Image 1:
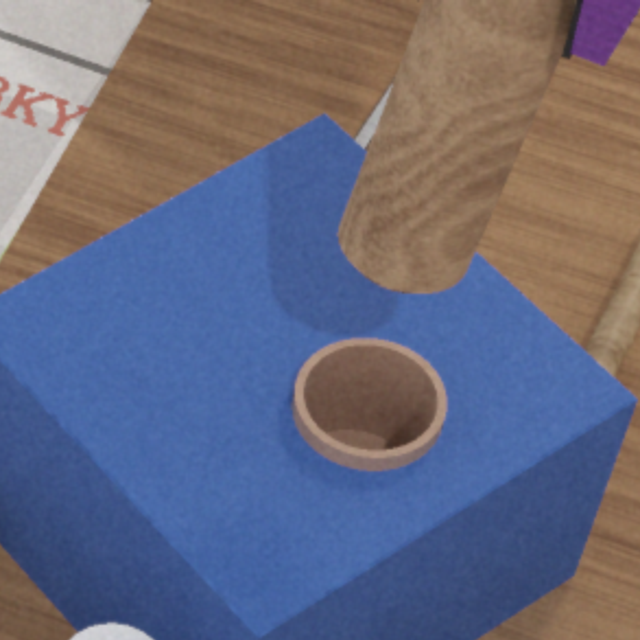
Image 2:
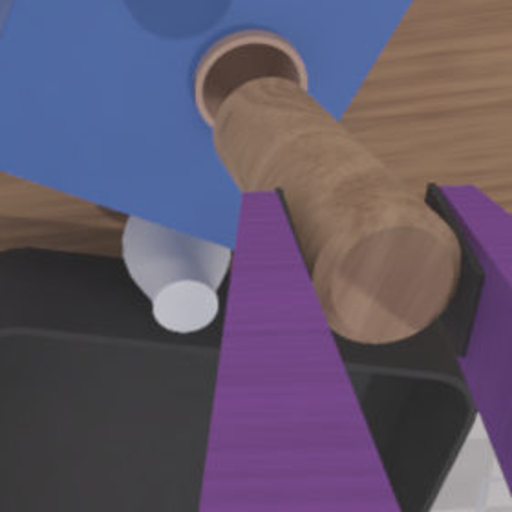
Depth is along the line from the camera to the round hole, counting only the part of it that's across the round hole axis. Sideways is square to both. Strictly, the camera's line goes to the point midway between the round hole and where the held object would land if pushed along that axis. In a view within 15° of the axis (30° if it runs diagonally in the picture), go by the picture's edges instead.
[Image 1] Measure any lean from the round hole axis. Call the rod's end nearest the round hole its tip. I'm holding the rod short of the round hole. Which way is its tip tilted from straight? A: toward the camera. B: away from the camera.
A
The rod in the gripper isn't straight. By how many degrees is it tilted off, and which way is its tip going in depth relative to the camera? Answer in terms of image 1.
9°, tip toward the camera
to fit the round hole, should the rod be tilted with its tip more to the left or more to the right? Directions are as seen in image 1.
right
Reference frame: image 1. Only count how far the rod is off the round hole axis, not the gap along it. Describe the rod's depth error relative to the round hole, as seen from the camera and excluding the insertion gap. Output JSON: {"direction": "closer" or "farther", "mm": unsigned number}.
{"direction": "farther", "mm": 5.6}
